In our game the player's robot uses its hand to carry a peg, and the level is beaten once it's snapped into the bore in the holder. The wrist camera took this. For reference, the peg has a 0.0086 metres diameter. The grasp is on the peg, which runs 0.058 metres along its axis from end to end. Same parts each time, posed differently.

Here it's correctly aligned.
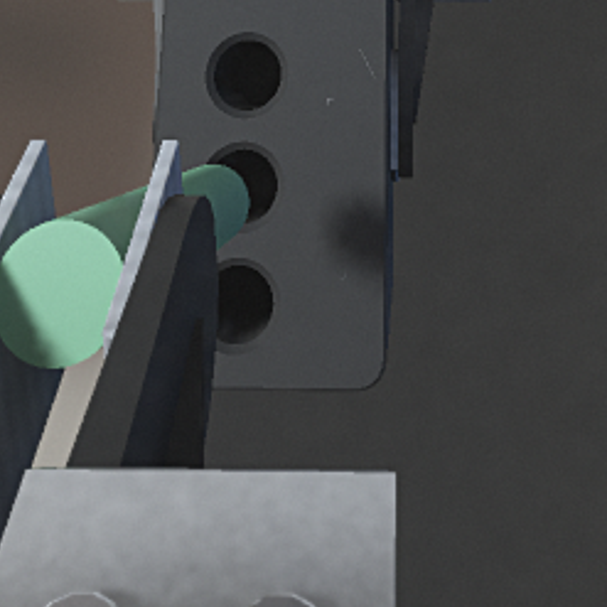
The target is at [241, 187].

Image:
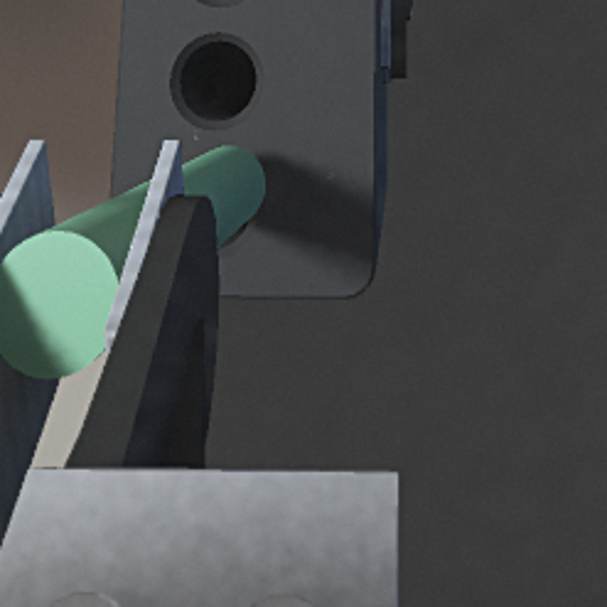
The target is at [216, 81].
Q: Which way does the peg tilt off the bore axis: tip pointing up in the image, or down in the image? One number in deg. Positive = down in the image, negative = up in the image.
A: 0
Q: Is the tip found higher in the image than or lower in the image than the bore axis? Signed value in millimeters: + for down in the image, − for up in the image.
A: 11.1
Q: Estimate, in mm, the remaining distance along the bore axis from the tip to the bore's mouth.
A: Can't tell exactly from nearly end-on: roughly 3 to 18 mm. A side view would settle it.

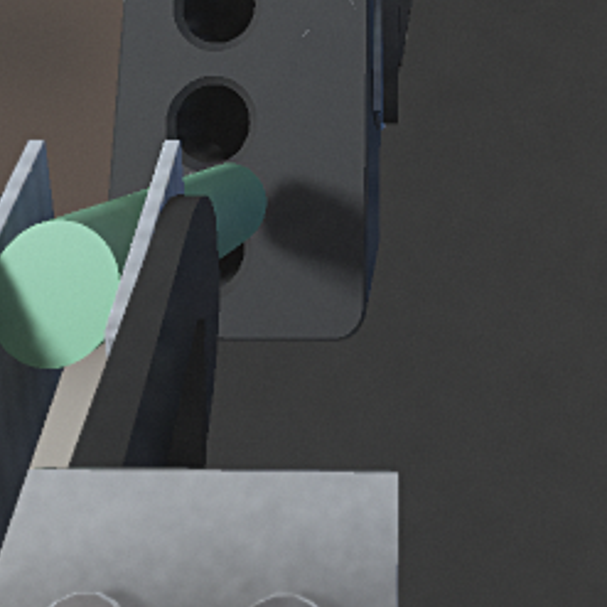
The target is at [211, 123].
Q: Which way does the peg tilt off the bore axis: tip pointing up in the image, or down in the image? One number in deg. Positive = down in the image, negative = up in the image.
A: 0
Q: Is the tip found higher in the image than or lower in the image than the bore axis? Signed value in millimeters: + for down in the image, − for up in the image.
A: 8.3
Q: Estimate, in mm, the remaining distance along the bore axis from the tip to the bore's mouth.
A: Can't tell exactly from nearly end-on: roughly 7 to 23 mm. A side view would settle it.

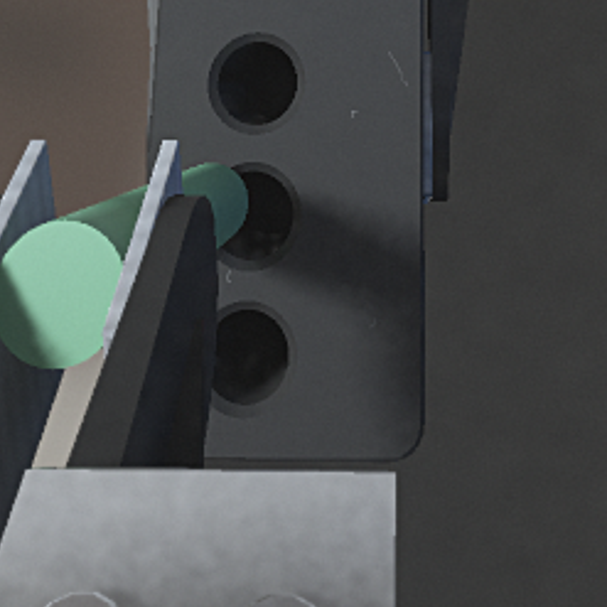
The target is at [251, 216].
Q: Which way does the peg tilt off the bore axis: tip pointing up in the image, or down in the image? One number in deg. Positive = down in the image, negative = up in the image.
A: 0
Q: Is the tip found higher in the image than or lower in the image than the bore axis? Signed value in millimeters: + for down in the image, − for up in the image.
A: -1.3
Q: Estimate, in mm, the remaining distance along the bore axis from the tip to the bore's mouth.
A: Can't tell exactly from nearly end-on: roughly 0 to 12 mm. A side view would settle it.

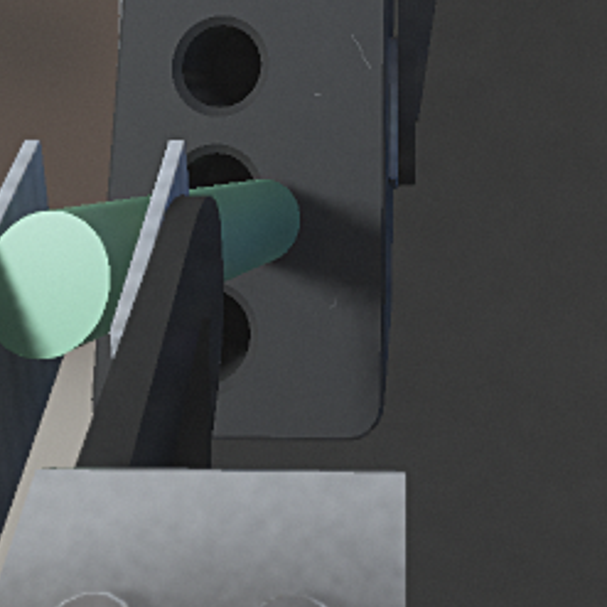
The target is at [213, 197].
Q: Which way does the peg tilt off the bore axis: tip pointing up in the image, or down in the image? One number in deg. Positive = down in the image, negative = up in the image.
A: 2
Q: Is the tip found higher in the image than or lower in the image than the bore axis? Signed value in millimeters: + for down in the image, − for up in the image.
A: 2.3
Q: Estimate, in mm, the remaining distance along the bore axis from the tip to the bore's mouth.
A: Can't tell exactly from nearly end-on: roughly 0 to 12 mm. A side view would settle it.

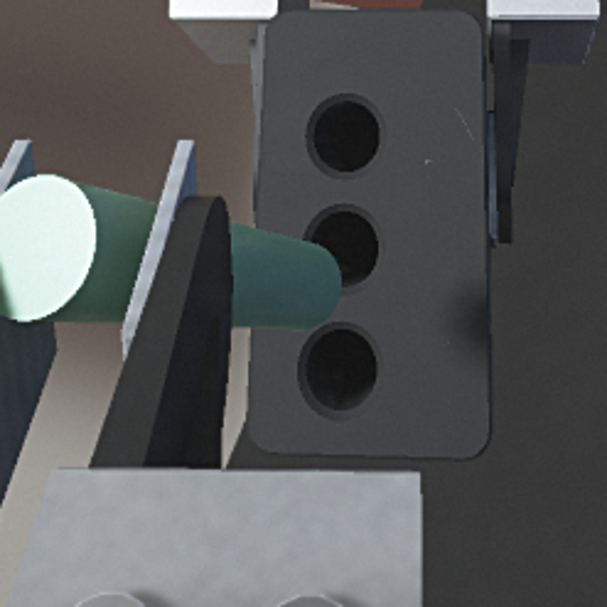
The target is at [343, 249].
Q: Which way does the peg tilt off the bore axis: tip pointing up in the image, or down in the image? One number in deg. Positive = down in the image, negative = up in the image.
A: 7
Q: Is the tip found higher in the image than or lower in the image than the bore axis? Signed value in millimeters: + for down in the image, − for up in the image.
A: 1.6
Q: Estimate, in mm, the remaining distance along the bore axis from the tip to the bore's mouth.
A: Can't tell exactly from nearly end-on: roughly 26 to 44 mm. A side view would settle it.

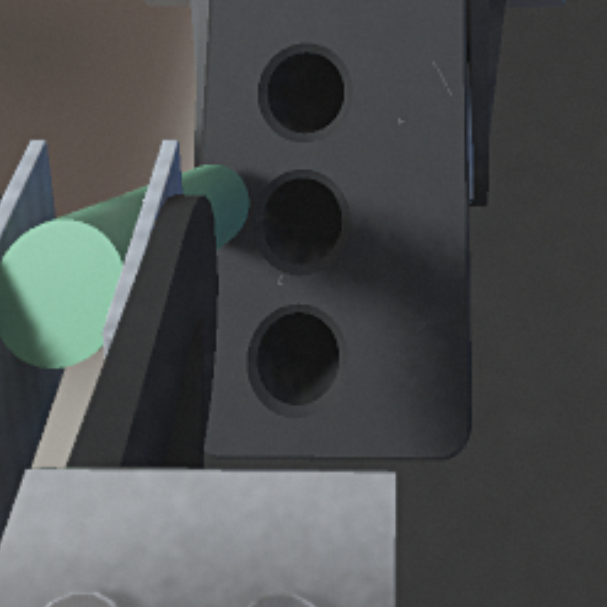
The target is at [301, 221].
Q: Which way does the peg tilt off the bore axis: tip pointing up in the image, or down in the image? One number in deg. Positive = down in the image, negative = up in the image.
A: 0
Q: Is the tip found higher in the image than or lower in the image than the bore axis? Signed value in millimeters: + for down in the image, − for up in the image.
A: -2.3
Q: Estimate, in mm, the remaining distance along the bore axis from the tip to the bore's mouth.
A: Can't tell exactly from nearly end-on: roughly 1 to 17 mm. A side view would settle it.

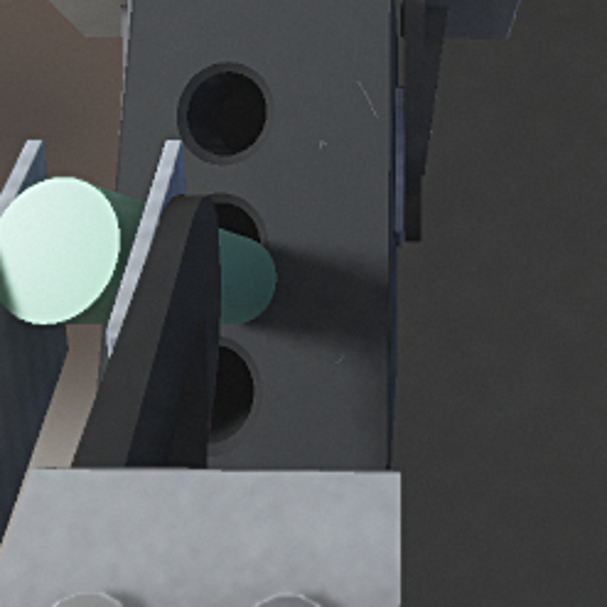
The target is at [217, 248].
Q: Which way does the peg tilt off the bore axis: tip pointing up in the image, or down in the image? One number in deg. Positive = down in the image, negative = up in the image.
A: 7
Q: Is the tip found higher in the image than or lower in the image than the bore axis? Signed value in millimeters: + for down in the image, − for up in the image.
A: 3.1
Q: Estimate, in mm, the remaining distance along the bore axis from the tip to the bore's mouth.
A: Can't tell exactly from nearly end-on: roughly 0 to 12 mm. A side view would settle it.
